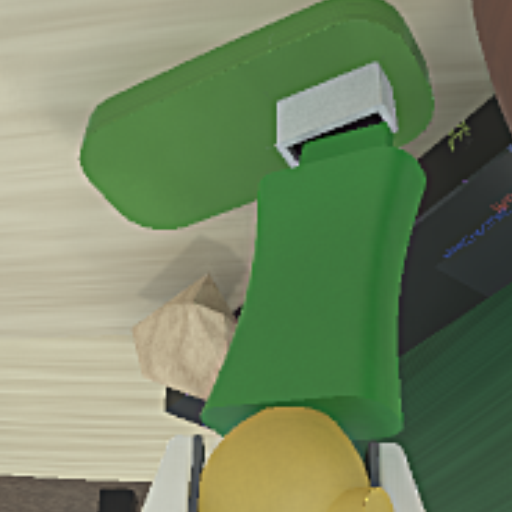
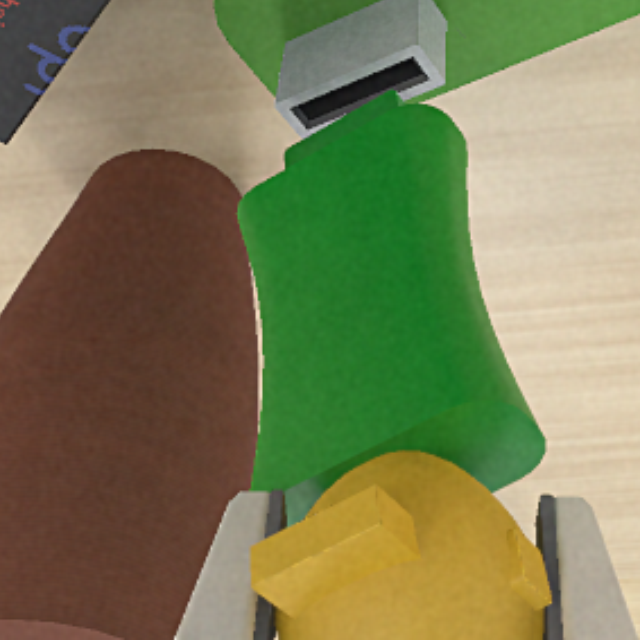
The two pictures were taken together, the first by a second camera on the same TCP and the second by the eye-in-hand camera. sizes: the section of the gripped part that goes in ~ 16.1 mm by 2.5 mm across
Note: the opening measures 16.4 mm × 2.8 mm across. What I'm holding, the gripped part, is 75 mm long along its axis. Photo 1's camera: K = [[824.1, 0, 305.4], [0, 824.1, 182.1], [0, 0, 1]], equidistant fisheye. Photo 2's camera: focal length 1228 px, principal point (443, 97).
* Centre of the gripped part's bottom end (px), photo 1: (348, 137)
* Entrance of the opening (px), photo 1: (336, 137)
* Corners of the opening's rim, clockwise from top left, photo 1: (291, 148), (376, 115), (382, 126), (298, 159)
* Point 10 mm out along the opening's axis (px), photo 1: (338, 177)
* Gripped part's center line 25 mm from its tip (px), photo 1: (328, 255)
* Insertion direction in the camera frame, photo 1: [-0.01, -0.70, 0.72]
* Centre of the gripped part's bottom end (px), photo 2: (344, 125)
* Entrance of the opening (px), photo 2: (358, 94)
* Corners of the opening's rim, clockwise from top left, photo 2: (296, 110), (411, 62), (422, 78), (309, 124)
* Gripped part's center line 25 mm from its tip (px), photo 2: (363, 268)
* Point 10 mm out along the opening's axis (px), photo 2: (353, 151)
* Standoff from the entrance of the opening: 3 mm
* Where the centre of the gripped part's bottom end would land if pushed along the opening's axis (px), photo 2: (345, 109)
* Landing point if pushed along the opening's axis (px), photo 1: (347, 126)

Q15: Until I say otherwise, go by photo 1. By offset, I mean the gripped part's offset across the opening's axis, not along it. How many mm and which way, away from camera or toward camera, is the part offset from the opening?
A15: 2 mm toward the camera.

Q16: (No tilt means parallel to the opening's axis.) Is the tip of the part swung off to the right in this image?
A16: Yes.

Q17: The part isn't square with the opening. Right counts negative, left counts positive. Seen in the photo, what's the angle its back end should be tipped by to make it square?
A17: -10°

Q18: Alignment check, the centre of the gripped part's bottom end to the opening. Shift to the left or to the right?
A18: Left

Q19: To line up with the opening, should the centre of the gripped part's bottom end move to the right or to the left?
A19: Left

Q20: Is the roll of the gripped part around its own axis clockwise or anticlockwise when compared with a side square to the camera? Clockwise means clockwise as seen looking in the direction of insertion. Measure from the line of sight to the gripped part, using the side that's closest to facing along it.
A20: Anticlockwise

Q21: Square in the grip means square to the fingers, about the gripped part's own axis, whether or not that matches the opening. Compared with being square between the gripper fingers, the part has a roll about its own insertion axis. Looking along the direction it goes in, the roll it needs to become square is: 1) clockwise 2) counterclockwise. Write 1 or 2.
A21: 1

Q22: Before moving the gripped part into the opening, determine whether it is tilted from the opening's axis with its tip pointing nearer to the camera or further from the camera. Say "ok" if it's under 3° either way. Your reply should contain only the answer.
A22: Nearer

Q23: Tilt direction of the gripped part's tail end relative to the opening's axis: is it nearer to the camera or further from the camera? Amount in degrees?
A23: 4° further
